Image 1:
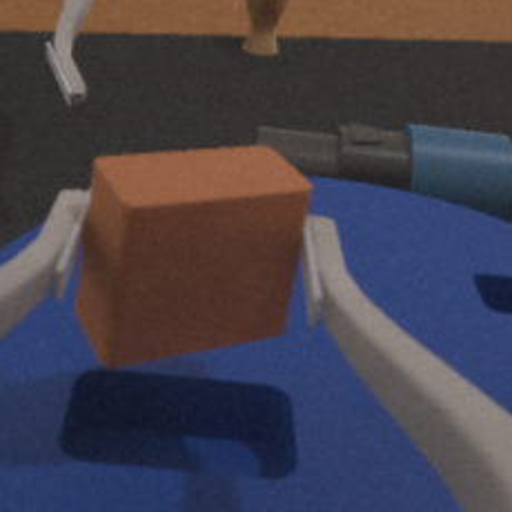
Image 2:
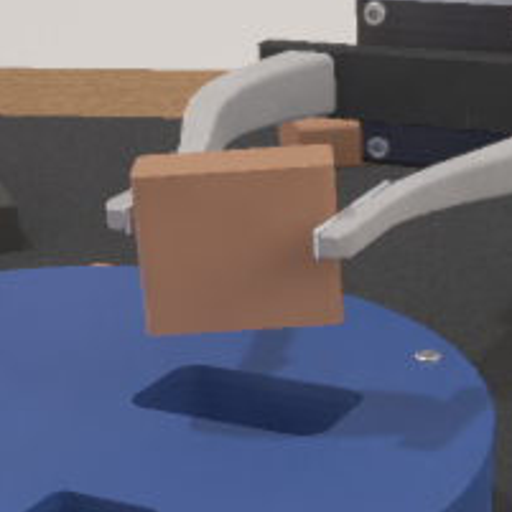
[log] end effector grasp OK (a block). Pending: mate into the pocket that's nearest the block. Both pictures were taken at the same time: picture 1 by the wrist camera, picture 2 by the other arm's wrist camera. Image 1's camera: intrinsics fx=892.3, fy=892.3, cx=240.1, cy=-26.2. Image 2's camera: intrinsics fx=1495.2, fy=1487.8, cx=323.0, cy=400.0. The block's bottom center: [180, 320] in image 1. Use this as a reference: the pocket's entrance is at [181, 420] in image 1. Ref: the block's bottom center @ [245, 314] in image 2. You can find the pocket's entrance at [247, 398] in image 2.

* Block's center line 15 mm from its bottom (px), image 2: [238, 226]
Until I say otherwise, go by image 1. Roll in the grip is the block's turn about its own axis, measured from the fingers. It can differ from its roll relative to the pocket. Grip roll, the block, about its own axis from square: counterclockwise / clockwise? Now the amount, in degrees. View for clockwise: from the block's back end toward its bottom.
Counterclockwise, 28°
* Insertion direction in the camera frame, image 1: [-0.11, 0.97, 0.22]
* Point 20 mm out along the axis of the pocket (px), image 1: [193, 311]
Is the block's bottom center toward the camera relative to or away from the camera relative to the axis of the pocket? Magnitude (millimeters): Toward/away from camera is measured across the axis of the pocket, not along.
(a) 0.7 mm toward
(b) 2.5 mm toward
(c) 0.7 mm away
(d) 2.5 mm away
d
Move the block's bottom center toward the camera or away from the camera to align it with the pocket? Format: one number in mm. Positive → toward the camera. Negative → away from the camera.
2.5
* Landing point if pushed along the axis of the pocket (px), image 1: [170, 408]
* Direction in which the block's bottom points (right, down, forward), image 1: [-0.16, 0.96, 0.22]
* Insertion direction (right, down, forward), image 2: [0.02, 0.92, 0.39]
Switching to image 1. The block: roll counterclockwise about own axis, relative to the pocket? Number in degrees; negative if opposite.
27
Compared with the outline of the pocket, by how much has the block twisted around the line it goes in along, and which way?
Anticlockwise, 27°.
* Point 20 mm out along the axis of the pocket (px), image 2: [242, 287]
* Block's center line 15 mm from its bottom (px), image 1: [194, 237]
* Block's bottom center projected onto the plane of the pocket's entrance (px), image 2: [249, 405]
